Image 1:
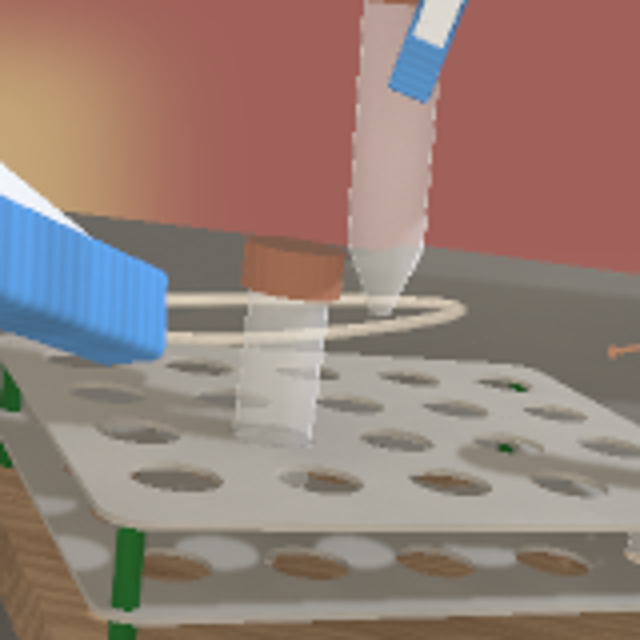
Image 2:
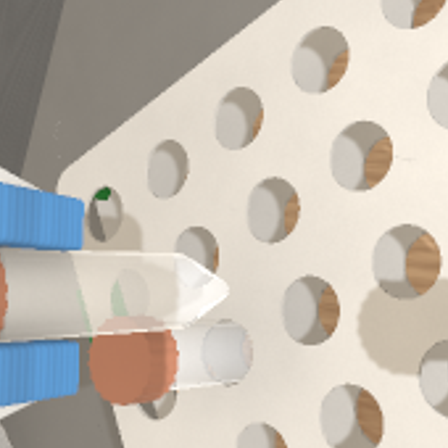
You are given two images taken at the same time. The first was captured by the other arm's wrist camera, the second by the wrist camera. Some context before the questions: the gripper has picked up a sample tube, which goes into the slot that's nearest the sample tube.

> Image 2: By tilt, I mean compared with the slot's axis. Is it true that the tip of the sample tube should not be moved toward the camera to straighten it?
Yes
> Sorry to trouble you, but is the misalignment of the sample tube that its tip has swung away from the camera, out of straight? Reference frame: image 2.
No
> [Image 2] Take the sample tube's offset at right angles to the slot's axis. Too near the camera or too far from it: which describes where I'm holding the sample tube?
Too far from it.
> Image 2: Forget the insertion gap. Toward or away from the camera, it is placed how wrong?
Too far away from the camera
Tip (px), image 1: (379, 313)
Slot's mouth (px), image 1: (394, 439)
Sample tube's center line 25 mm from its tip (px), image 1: (389, 195)
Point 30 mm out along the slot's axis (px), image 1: (415, 303)
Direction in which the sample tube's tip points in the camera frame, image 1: [-0.10, 0.92, 0.38]
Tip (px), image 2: (222, 289)
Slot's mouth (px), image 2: (309, 310)
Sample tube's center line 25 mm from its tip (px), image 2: (140, 291)
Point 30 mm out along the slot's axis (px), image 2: (236, 310)
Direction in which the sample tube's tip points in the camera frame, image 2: [0.65, 0.04, 0.76]
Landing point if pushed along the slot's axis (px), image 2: (285, 291)
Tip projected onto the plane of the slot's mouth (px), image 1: (362, 428)
